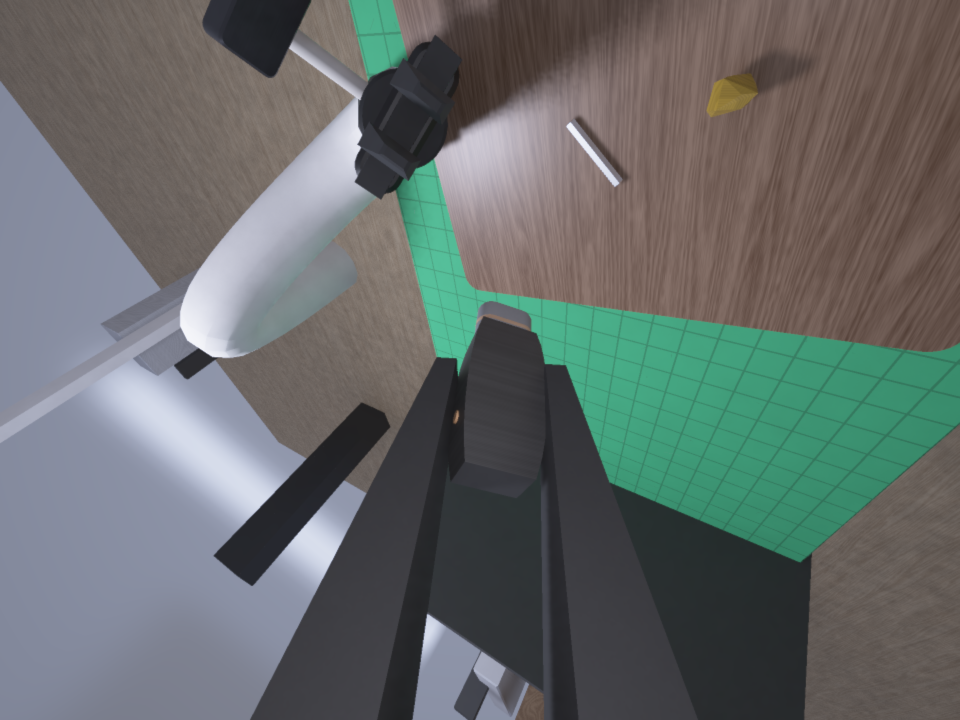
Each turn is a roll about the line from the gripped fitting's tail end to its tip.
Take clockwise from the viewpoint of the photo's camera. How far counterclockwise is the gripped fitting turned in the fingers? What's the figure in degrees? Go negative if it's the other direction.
-19

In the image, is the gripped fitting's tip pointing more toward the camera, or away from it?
away
